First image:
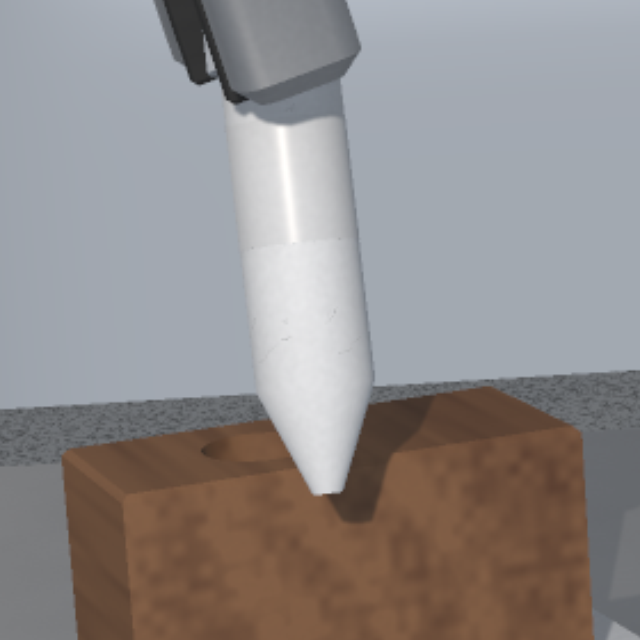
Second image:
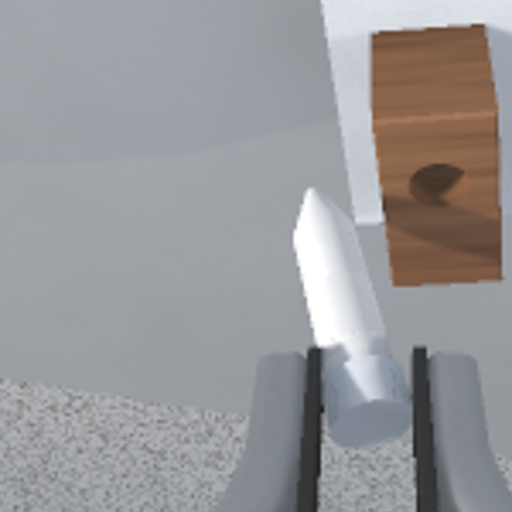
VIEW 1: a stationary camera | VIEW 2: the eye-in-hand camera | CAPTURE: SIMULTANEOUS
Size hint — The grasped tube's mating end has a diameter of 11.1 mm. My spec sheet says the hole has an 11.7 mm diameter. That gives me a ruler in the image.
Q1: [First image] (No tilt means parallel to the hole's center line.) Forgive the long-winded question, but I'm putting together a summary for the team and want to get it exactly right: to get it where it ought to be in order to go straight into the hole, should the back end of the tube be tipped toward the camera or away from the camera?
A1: Toward
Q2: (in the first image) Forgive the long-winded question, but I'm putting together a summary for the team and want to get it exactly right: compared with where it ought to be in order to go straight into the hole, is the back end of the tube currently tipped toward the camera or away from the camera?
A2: Away
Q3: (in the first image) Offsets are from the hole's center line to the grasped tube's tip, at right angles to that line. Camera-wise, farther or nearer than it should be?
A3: Nearer
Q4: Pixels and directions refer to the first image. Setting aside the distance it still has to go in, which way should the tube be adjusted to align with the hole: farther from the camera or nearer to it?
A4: Farther
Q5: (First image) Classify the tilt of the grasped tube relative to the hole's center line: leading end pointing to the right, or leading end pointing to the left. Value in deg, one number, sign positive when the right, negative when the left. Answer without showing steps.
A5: 2.2
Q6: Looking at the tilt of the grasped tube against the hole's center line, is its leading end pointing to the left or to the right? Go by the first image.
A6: Right
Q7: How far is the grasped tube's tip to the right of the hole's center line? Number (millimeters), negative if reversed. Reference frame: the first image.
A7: 6.2
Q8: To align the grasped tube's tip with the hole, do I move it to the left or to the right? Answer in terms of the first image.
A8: Left
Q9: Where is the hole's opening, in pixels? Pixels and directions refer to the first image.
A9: (259, 446)
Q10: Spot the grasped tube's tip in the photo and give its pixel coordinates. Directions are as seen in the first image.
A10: (327, 493)
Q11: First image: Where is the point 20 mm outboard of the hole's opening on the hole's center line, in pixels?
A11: (244, 249)
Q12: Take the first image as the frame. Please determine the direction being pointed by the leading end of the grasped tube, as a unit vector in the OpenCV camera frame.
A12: [0.11, 0.99, -0.05]
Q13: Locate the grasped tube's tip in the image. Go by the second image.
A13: (313, 192)
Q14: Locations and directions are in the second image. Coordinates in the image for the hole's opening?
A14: (439, 185)
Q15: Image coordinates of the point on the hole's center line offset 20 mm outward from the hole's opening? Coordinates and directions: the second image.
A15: (446, 272)
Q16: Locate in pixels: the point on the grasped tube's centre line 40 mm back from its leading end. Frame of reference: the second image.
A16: (362, 381)
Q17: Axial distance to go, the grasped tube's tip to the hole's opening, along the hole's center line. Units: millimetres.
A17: 0.7 mm
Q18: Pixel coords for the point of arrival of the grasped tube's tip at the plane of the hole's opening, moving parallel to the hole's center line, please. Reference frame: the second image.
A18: (313, 189)
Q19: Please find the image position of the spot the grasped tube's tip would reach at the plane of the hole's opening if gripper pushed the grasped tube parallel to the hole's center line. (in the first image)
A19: (328, 500)
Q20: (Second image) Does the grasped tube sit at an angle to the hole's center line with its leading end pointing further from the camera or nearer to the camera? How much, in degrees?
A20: Nearer, 0.9 deg
